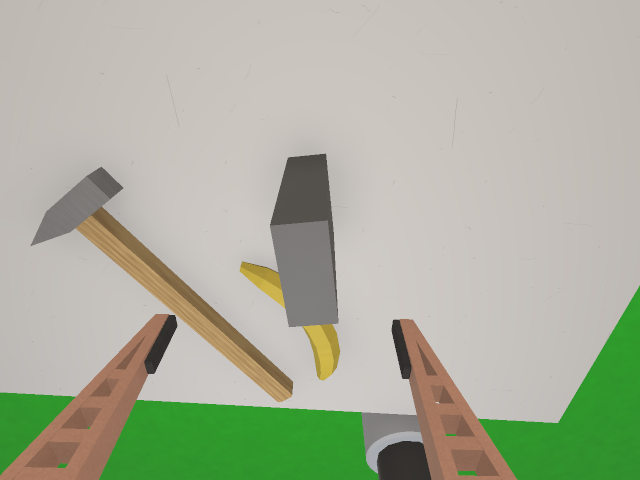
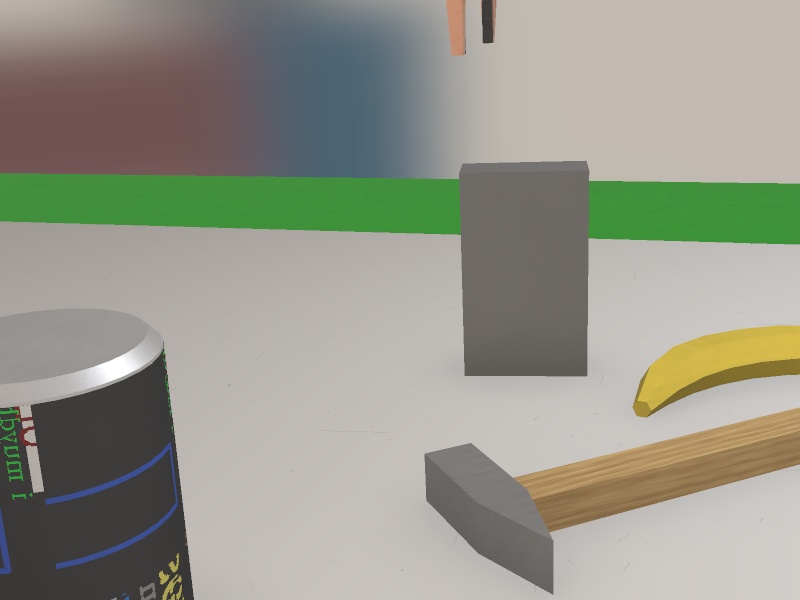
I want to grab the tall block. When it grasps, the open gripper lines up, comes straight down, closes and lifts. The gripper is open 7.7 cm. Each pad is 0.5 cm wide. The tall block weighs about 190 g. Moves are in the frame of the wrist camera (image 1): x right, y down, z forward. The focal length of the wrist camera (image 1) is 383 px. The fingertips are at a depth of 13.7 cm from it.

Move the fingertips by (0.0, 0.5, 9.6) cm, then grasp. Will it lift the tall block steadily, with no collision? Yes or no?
Yes

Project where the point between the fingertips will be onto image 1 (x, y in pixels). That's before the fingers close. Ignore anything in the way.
(299, 296)

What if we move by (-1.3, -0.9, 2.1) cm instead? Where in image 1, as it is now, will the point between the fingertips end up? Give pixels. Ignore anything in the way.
(257, 290)

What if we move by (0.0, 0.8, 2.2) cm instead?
(289, 331)

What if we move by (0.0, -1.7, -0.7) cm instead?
(282, 275)

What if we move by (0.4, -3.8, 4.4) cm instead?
(302, 221)
